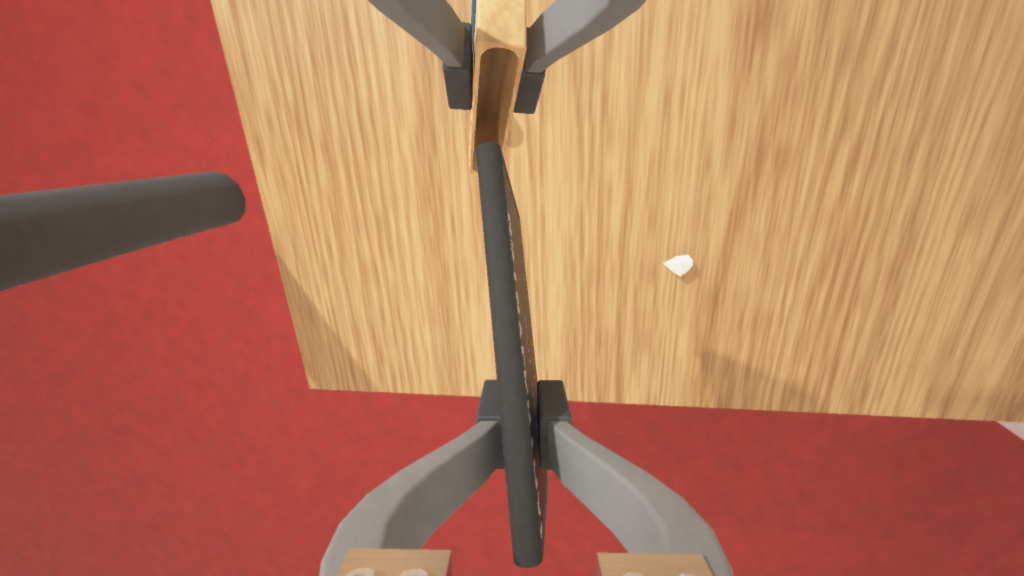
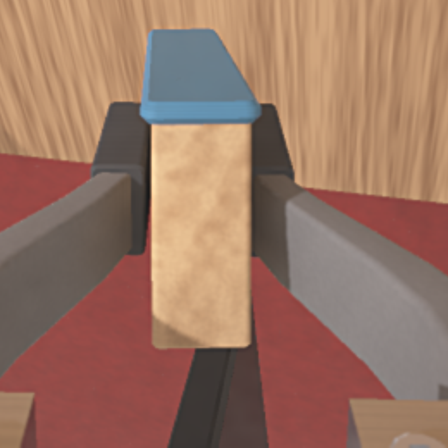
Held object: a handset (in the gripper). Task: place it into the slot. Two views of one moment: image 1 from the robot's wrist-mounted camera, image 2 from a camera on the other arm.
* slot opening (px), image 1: x=491, y=125
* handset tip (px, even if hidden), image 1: x=502, y=188
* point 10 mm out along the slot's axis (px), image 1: x=490, y=150
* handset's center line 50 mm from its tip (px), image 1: x=515, y=325
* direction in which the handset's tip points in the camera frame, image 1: [-0.10, -0.98, 0.16]
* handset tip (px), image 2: x=213, y=344
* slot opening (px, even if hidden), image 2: x=190, y=236
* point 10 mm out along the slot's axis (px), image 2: x=190, y=286
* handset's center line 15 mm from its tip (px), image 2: x=221, y=414
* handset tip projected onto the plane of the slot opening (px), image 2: x=212, y=229
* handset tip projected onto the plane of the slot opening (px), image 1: x=502, y=131

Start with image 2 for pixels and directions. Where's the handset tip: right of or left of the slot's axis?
right

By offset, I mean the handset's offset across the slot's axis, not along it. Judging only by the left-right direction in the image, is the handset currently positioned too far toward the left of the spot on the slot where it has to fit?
No

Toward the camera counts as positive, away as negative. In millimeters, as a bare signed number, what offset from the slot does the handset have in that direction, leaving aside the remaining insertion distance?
-3.3

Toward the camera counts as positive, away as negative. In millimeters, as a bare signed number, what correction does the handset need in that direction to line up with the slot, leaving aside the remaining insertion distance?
3.3

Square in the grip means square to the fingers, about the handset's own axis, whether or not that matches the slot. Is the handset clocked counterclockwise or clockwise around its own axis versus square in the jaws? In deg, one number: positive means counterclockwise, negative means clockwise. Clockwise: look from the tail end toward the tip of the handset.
+5

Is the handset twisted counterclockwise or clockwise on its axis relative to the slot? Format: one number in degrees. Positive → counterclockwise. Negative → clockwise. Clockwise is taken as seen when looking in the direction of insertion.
+14

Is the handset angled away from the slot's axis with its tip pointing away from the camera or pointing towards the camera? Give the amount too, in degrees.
towards, 3°

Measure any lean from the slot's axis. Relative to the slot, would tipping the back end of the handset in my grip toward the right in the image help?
No

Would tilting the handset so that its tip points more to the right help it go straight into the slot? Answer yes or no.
yes

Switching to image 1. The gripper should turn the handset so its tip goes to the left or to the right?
So the tip goes to the right.

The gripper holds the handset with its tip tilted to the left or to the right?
The tip is tilted to the left.

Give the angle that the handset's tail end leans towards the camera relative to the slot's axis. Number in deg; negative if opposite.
-3

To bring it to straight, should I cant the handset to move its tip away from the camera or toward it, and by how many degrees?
Tip away from the camera, 3°
